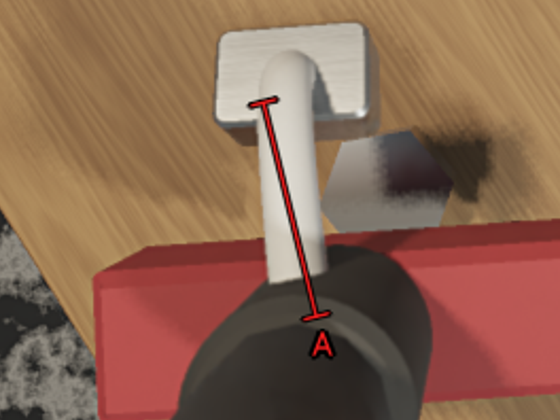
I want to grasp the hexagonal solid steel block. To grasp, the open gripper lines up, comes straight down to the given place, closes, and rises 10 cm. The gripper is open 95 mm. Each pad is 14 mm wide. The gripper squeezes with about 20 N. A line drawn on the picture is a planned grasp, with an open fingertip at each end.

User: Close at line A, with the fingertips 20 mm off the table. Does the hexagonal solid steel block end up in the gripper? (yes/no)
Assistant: no
